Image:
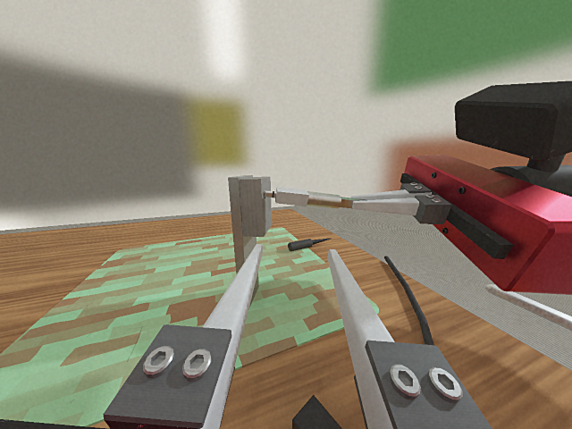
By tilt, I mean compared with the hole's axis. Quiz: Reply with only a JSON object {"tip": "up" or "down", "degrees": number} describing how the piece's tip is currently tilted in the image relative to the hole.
{"tip": "up", "degrees": 6}
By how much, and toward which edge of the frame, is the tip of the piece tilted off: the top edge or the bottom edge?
6° toward the top edge
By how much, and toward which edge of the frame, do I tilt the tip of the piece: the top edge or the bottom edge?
6° toward the bottom edge
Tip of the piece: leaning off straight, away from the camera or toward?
Toward
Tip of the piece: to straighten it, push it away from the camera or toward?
Away
